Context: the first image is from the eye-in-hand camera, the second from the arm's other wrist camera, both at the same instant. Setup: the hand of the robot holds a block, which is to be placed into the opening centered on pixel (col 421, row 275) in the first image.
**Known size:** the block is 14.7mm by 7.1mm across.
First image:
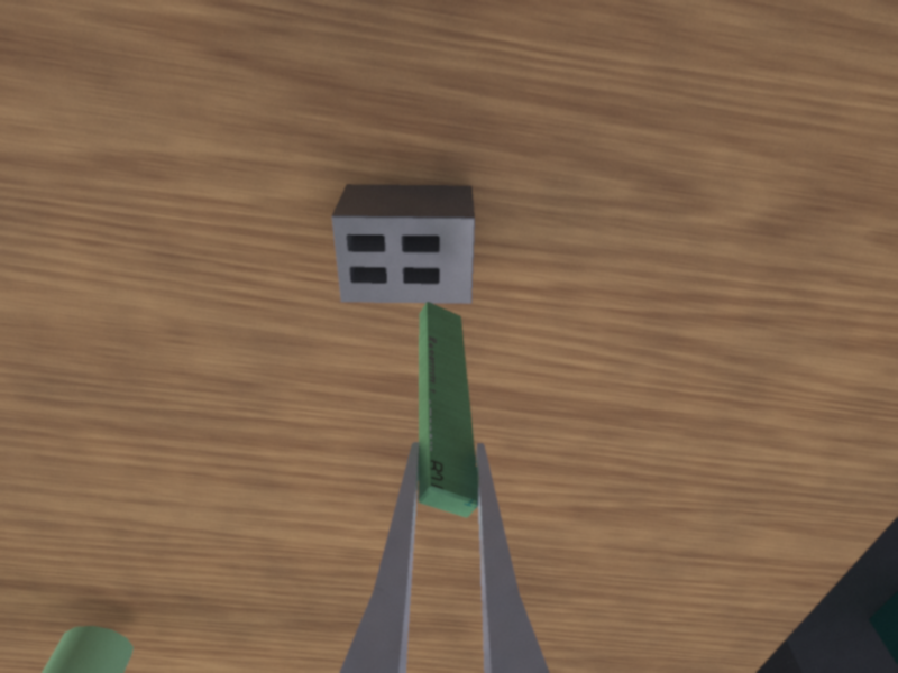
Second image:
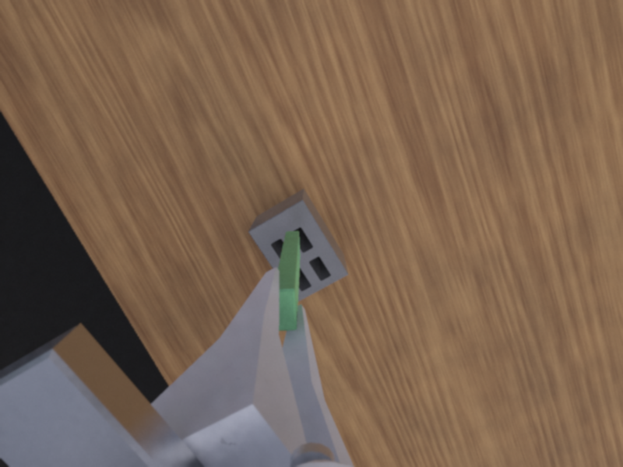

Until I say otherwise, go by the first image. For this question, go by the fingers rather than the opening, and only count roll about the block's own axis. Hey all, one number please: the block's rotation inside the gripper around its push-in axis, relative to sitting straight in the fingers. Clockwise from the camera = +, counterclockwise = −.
28°

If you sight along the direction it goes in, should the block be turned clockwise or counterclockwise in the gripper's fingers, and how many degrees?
Counterclockwise, 28 degrees

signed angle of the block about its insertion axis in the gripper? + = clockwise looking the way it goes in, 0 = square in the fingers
+28°

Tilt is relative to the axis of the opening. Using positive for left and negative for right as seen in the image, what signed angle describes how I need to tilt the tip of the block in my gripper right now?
-3°

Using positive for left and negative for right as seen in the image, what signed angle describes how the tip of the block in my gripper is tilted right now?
3°

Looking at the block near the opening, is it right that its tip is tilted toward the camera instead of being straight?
Yes

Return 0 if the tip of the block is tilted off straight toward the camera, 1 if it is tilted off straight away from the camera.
0

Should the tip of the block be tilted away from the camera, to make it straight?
Yes

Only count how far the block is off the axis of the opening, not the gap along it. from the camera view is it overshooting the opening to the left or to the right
to the right

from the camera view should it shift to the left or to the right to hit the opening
to the left

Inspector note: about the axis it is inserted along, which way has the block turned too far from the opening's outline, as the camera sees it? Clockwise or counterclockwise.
clockwise

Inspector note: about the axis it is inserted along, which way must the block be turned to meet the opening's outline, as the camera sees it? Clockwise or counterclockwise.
counterclockwise
